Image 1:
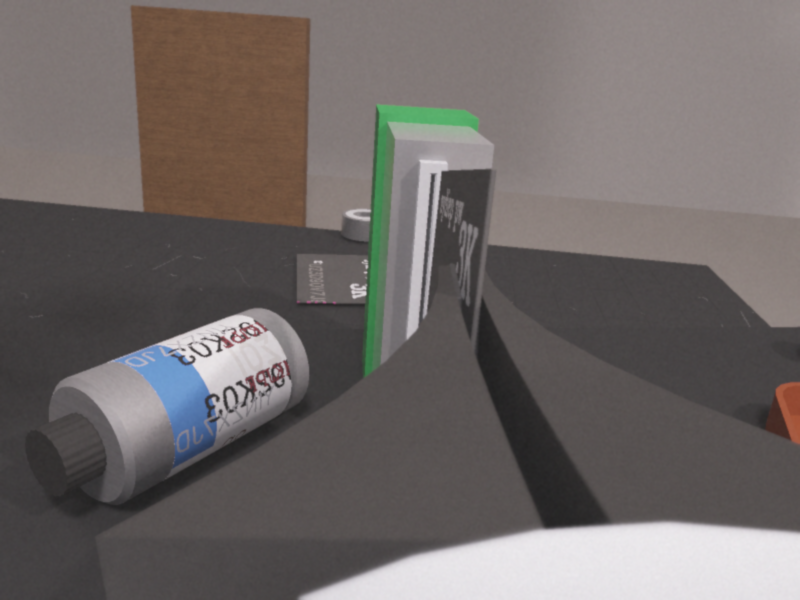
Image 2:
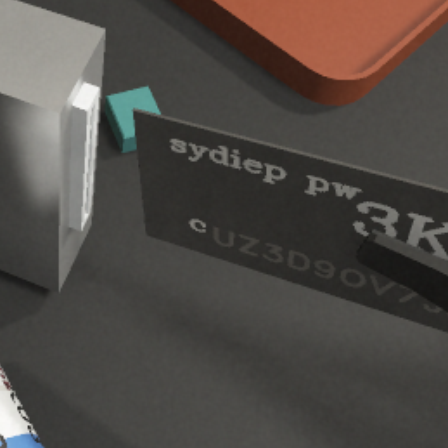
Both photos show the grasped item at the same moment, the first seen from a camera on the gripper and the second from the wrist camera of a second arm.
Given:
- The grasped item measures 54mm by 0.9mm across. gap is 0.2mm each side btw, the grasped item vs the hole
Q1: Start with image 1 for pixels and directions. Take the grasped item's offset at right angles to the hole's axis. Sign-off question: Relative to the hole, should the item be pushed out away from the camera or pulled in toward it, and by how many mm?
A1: Out away from the camera, 3.4 mm
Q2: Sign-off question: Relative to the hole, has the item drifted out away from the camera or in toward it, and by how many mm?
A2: In toward the camera, 3.4 mm
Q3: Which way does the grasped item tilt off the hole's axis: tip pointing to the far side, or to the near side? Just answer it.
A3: far side
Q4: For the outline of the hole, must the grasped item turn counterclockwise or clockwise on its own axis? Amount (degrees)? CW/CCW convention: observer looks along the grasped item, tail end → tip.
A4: 2 degrees counterclockwise
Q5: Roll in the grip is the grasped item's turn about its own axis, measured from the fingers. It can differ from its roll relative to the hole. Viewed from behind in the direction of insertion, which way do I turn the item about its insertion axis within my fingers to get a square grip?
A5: Anticlockwise
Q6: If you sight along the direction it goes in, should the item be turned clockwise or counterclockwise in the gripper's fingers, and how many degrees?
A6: Counterclockwise, 5 degrees
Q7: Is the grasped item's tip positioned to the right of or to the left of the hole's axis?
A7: right
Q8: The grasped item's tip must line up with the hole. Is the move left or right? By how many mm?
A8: 1.6 mm left
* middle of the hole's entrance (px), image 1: (425, 262)
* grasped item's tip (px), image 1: (432, 266)
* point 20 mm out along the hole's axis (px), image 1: (433, 284)
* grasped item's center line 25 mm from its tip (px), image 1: (440, 279)
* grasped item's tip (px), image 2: (140, 177)
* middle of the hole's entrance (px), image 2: (89, 167)
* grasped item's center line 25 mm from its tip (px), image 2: (227, 202)
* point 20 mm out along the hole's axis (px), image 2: (156, 191)
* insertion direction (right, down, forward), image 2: [-0.92, -0.34, 0.22]
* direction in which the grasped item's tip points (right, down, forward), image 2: [-0.88, -0.28, 0.39]
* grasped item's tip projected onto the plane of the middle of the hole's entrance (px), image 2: (90, 159)
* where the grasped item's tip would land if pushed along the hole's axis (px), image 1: (427, 251)
